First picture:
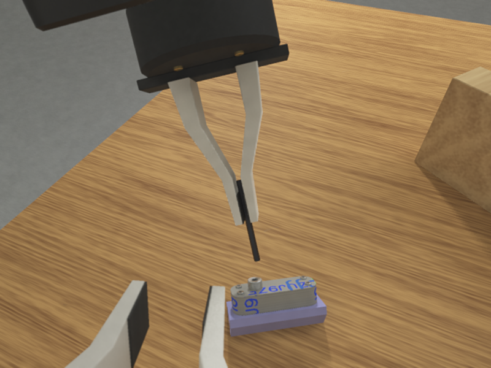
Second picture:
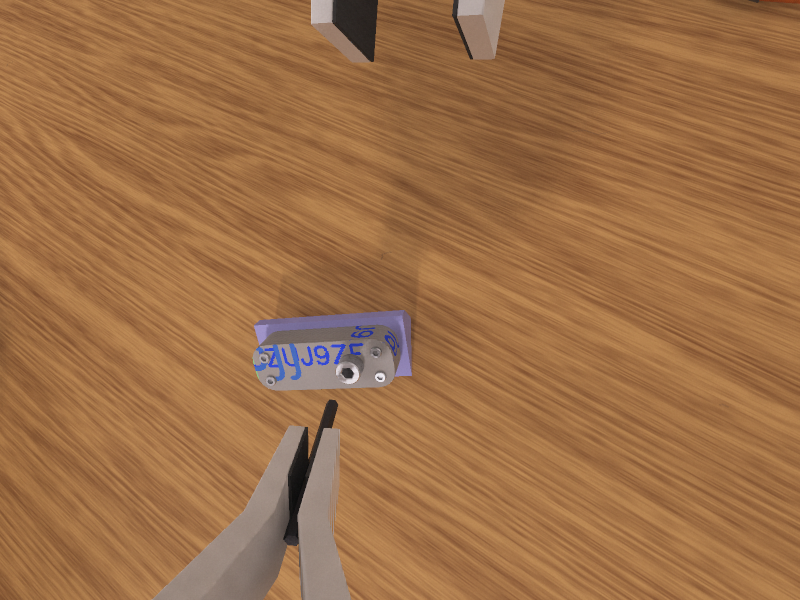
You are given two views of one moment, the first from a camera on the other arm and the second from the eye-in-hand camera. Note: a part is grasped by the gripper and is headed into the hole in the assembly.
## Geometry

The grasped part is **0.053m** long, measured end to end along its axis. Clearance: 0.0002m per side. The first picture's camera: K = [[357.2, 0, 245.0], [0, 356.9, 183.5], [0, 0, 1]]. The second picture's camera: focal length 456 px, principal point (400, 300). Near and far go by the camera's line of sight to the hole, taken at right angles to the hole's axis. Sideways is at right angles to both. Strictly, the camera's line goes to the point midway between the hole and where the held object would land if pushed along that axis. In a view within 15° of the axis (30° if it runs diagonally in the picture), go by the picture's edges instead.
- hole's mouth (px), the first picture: (254, 279)
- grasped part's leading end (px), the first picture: (257, 260)
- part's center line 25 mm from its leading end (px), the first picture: (248, 223)
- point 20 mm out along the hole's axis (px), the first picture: (252, 248)
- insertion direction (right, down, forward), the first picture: [0.08, 0.99, 0.12]
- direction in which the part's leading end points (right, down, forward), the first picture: [0.22, 0.97, 0.14]
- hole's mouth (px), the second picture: (347, 373)
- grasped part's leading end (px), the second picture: (332, 403)
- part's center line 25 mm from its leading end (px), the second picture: (317, 455)
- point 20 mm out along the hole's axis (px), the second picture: (329, 408)
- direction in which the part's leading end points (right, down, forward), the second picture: [0.03, -0.36, 0.93]
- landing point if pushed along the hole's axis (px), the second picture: (340, 387)
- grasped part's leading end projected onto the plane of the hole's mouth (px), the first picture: (258, 275)
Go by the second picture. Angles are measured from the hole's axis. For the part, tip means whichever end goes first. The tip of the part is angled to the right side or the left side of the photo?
It is angled to the left side.
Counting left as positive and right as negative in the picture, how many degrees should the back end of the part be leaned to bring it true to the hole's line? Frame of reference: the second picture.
6°
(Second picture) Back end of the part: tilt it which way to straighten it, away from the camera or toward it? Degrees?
Away from the camera, 5°
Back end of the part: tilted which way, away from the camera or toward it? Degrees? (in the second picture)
Toward the camera, 5°
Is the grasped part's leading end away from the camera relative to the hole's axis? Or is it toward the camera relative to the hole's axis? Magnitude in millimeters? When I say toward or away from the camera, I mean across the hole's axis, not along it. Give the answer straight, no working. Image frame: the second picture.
6.3 mm away
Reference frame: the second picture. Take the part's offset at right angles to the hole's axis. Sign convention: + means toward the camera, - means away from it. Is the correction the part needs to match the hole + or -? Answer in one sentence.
The correction is +.
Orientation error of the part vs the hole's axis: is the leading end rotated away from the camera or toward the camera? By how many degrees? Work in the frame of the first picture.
1° away
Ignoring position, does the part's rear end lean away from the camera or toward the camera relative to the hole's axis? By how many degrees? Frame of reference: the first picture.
1° toward
